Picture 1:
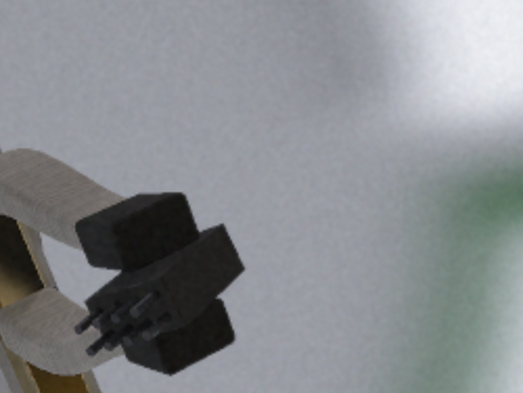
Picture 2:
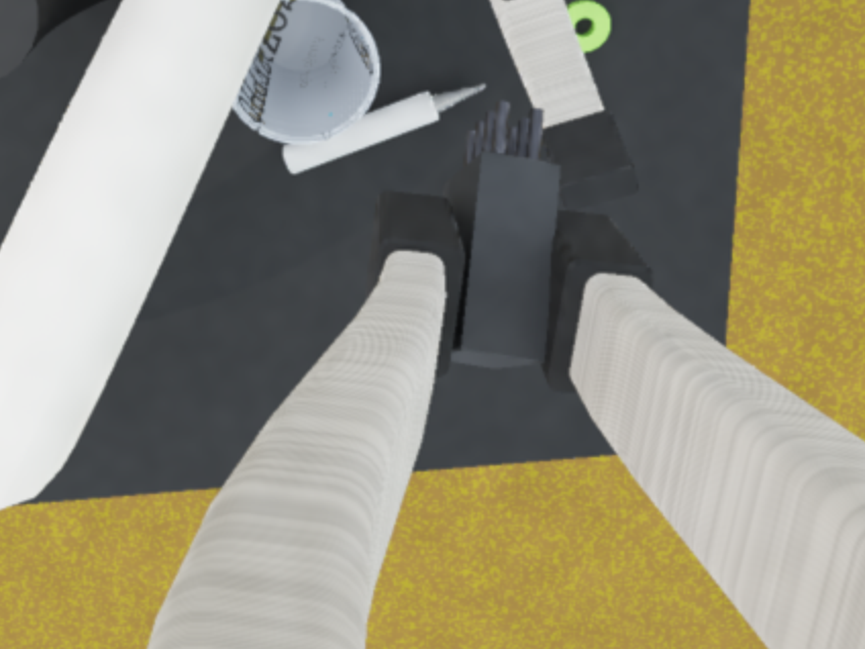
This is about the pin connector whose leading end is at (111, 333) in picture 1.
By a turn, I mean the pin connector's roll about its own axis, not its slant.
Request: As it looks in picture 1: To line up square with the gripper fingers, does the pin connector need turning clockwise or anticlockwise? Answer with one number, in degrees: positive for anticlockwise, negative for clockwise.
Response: -6
